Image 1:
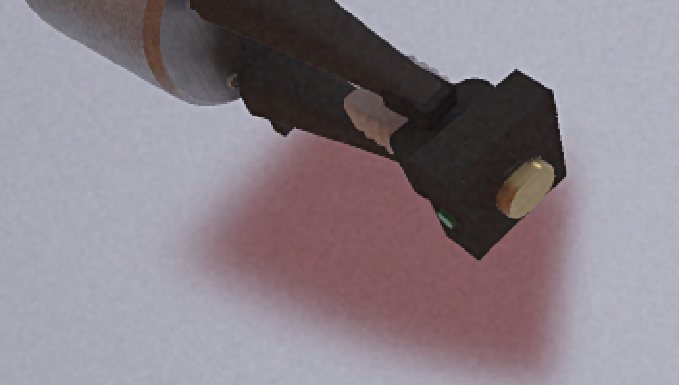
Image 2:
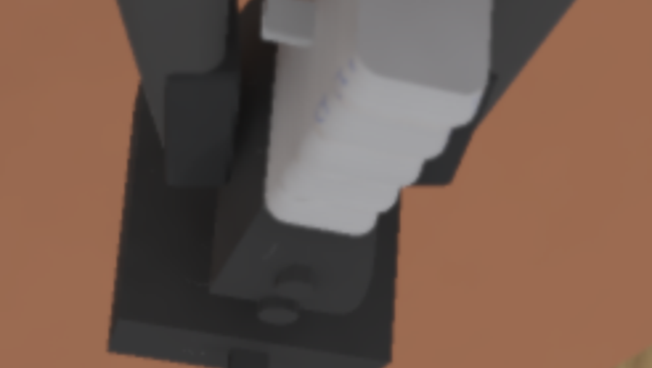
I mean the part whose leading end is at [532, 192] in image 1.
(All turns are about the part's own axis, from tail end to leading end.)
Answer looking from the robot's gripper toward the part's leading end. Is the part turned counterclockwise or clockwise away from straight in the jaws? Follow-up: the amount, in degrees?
6 deg clockwise
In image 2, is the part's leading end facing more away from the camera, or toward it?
Away
